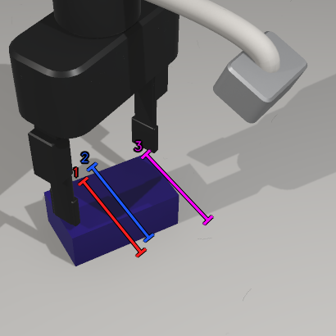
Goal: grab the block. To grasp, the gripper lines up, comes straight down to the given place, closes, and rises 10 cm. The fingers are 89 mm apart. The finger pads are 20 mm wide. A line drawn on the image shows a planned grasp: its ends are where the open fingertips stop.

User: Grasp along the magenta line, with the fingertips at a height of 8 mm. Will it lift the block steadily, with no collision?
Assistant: No.
